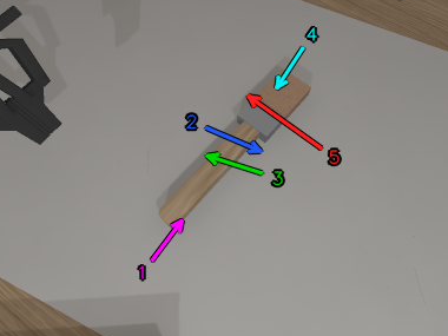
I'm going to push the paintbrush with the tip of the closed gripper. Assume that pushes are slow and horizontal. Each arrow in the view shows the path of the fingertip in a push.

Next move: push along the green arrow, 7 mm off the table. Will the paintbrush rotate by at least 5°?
Yes
